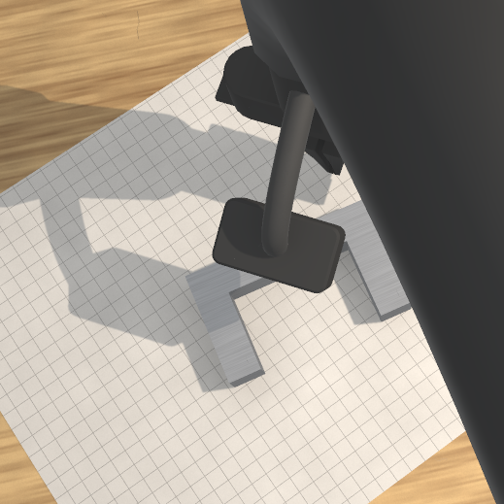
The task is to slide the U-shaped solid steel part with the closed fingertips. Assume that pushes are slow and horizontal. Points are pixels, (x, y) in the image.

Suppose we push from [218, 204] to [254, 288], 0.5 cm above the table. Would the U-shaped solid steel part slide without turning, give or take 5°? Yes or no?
No
